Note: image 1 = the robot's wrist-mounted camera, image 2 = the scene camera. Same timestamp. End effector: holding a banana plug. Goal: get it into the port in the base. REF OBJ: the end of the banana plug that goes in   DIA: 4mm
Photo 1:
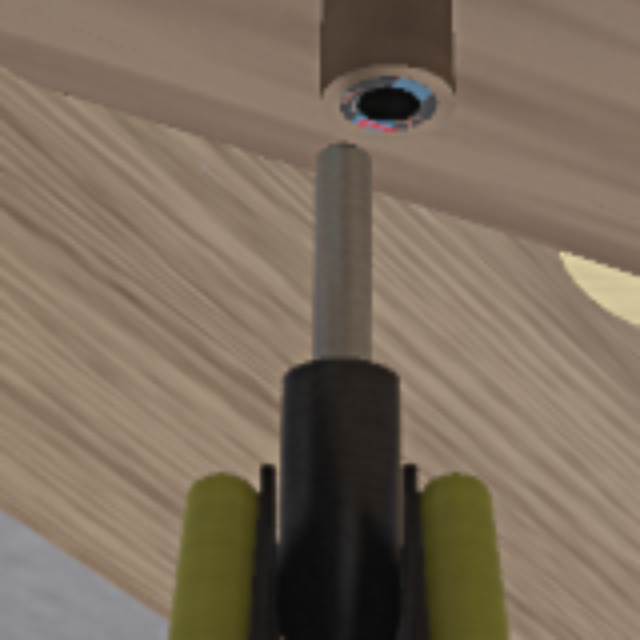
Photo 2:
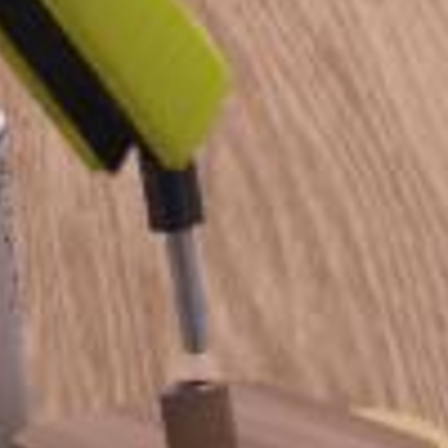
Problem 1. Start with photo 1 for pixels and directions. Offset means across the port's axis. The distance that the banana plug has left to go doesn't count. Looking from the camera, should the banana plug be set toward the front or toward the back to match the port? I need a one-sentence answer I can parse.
It should be set toward the back.

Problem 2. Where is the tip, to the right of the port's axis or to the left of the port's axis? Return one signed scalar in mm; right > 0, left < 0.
-3.3

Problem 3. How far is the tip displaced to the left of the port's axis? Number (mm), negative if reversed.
3.3

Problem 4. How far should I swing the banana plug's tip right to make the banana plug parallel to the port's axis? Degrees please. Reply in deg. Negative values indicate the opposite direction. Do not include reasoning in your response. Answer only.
0
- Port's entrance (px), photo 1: (388, 104)
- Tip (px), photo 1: (343, 153)
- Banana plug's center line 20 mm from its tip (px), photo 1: (340, 411)
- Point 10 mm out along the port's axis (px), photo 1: (390, 222)
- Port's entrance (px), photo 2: (192, 384)
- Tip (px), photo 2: (198, 351)
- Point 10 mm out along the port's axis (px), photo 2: (180, 315)
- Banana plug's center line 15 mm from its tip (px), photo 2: (180, 246)
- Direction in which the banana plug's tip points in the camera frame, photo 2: [0.16, 0.96, 0.22]
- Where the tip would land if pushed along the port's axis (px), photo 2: (204, 387)
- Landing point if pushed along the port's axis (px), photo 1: (343, 93)
